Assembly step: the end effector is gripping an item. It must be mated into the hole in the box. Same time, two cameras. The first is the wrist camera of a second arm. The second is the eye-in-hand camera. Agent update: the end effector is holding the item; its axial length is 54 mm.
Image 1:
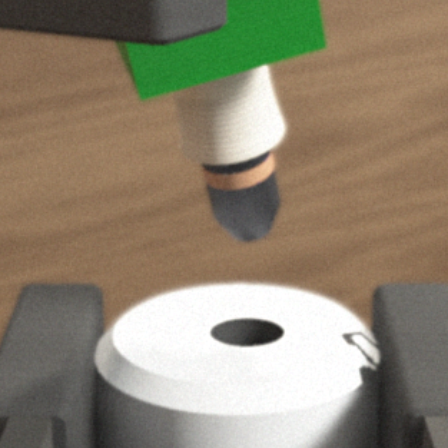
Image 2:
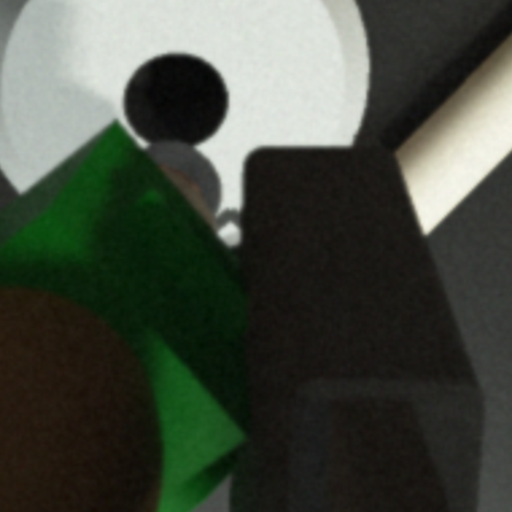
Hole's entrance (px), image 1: (247, 331)
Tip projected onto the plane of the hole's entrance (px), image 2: (174, 110)
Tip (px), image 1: (251, 230)
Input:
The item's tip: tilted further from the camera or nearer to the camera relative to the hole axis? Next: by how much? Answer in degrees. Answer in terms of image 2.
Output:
4 degrees further
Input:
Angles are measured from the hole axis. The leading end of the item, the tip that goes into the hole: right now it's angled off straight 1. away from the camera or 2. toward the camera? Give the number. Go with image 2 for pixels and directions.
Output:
1
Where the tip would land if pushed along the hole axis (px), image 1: (252, 333)
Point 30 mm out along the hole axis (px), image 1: (245, 24)
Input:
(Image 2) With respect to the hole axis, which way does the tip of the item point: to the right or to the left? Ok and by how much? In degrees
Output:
17 degrees right
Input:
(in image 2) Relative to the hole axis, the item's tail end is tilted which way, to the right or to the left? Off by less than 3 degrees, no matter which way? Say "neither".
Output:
Left
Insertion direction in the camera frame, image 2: [0.00, -0.33, 0.94]
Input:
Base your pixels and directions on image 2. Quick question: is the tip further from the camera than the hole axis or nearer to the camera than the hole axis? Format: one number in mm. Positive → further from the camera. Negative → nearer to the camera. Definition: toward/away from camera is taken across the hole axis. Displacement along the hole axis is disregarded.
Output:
+1
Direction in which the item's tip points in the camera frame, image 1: [0.18, 0.82, 0.54]
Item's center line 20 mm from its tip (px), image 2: (99, 301)
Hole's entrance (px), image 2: (175, 101)
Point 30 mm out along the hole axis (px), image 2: (206, 301)
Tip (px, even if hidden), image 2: (183, 172)
